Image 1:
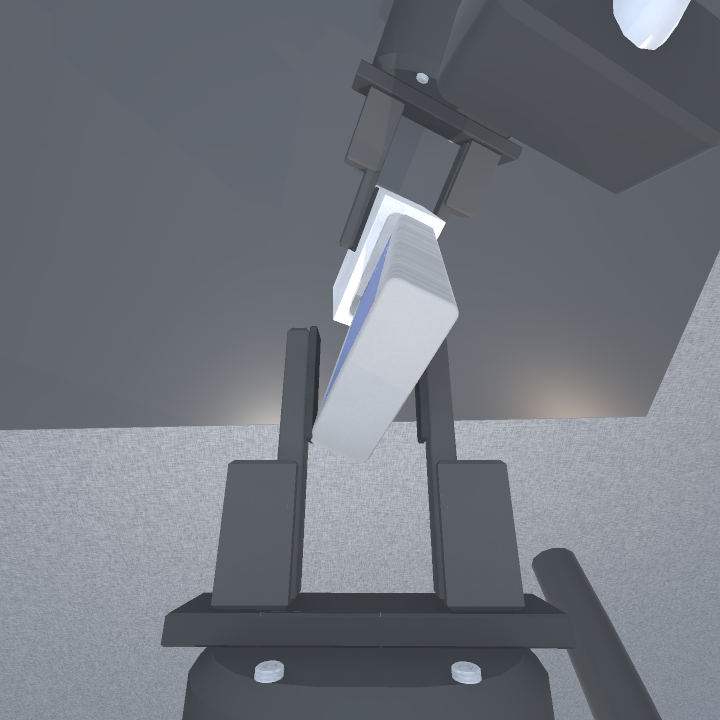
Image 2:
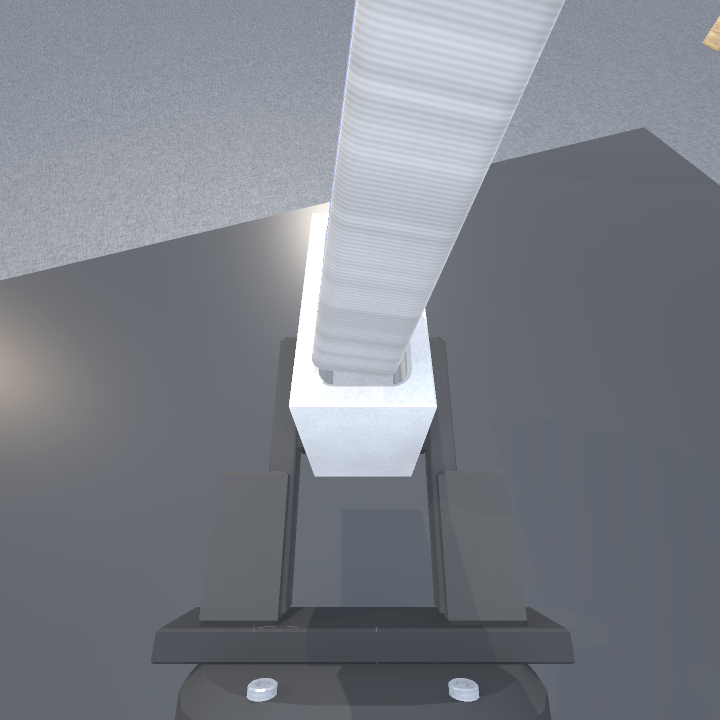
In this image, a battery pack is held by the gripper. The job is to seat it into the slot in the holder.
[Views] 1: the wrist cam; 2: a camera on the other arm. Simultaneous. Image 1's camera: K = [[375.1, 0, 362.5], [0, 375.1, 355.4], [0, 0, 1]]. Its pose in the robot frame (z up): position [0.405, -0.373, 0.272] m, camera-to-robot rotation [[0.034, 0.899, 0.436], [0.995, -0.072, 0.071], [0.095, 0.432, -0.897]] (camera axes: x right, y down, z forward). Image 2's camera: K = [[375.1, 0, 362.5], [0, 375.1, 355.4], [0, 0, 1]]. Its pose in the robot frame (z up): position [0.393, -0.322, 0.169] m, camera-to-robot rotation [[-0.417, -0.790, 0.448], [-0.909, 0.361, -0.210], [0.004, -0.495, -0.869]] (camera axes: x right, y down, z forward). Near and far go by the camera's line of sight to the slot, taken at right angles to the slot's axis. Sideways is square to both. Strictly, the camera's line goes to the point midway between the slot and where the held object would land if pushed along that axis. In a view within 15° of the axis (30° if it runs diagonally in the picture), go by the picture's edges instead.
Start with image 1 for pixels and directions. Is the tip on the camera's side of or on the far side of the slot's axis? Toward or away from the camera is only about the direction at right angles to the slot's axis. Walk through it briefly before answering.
Image 1: tip at (393, 272), slot at (386, 274)
Image 2: tip at (357, 285), slot at (363, 290)
Let g be the gap along the axis, d the offset away from image 1's camera, and s the offset to the right in image 1
s ≈ 3.2 mm
In image 1 it looks 0.6 mm out along the axis: 0.32 g + 0.95 d - 0.03 s = 0.6
In image 2 it looks 1.3 mm out along the axis: 0.69 g + 0.48 d - 0.54 s = 1.3
Solving: g = 5.1 mm, d = -1.0 mm
=> camera's side
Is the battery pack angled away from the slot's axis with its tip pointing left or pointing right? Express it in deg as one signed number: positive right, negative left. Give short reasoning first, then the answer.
Tip at (393, 272)
50 mm back along its center line: (386, 311)
If it were straight, that would be at (413, 315)
The difference has a component of 22.8 px left
At about 2.93 px/mm, that's 22.8 / 2.93 = 7.8 mm
Its back end leans asin(7.8 / 50) = 9° that way, so its tip points right
=> +9
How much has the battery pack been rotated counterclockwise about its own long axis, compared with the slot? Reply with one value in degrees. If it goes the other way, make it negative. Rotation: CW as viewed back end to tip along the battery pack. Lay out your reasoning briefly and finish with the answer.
Across its tip, its midline runs from (377, 264) to (408, 279)
Matched to the slot, that would run from (377, 265) to (408, 279)
So it's rolled about 1° clockwise
=> -1
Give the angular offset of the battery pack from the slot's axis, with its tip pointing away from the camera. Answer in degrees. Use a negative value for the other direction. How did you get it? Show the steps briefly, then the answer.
Tip at (393, 272)
50 mm back along its center line: (386, 311)
If it were straight, that would be at (413, 315)
The difference has a component of 13.7 px towards the camera
At about 2.63 px/mm, that's 13.7 / 2.63 = 5.2 mm
Its back end leans asin(5.2 / 50) = 6° that way, so its tip points away from the camera
=> +6
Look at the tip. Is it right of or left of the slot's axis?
right
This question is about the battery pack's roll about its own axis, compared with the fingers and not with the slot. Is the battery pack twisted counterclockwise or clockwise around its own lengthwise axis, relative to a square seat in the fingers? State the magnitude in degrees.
clockwise, 25°
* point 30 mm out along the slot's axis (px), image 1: (395, 296)
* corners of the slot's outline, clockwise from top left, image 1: (391, 212), (429, 229), (382, 327), (347, 314)
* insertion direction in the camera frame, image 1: [-0.07, -0.49, 0.87]
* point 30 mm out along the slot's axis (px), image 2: (363, 175)
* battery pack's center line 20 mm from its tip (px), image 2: (374, 208)
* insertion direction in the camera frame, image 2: [0.00, 0.56, 0.83]
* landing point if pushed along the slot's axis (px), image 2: (357, 300)
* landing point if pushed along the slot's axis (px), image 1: (391, 269)
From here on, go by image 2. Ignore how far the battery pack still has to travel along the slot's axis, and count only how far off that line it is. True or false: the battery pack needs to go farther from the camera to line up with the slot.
True
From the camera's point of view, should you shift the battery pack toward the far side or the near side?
The far side
